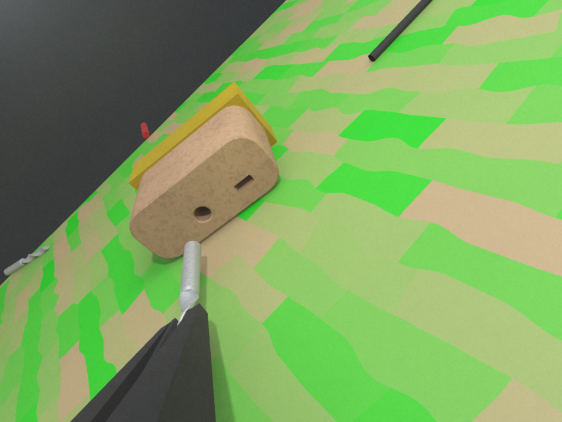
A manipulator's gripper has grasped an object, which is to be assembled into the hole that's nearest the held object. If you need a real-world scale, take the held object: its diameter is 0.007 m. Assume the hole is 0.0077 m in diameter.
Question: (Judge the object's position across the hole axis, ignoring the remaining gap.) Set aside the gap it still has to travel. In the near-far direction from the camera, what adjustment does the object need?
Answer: Move it nearer the camera.

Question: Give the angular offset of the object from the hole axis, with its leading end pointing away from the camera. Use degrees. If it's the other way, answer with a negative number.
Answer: +1
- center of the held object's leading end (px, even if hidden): (192, 246)
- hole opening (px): (202, 214)
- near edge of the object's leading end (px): (192, 241)
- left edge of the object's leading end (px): (186, 246)
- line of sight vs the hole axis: 32 deg
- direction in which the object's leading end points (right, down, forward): [-0.14, -0.51, 0.85]

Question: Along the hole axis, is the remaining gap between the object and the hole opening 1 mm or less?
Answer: no
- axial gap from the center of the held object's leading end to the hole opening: 17.5 mm
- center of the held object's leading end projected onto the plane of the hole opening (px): (193, 224)
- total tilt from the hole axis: 2 deg
